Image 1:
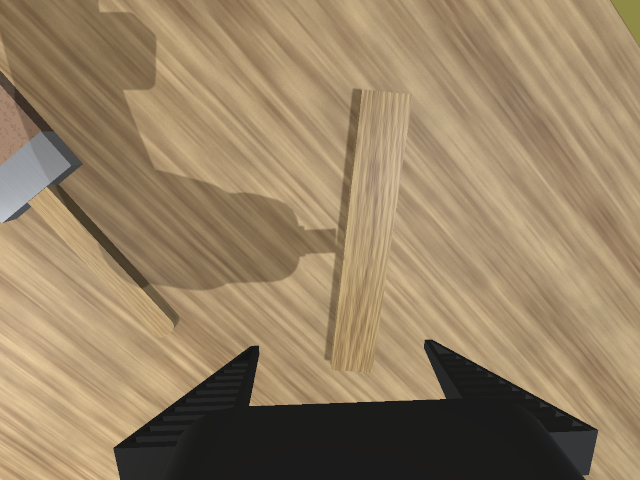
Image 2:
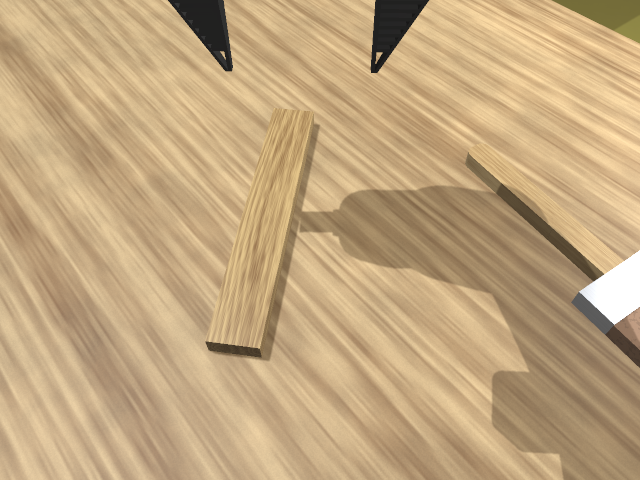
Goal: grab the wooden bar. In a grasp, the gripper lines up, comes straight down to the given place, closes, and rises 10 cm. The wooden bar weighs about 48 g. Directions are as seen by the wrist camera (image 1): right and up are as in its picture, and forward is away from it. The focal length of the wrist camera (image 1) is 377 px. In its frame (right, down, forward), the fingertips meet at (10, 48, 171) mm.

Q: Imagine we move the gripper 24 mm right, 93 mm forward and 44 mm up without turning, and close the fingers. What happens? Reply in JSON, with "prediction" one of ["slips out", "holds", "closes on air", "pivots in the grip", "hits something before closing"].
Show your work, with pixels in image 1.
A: Open fingertips: (314, 248) and (421, 244)
Their height above the table: 9 mm
Way in: clear.
The fingers overlap it by 4 mm from their tips.
Width at the pads: 31 mm
Once gripped, the pads press on it about 5° from head-on.
Weight: about 48 g
Center of mass: (366, 243), 2 mm horizontally from the middle of where it's gripped
The pads can hold that.
Answer: {"prediction": "holds"}

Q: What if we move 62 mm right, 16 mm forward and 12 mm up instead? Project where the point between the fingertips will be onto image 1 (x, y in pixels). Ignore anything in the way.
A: (465, 312)

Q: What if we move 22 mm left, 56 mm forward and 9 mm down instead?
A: (300, 334)

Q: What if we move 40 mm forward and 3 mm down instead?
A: (337, 332)

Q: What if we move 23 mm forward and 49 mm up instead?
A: (339, 238)
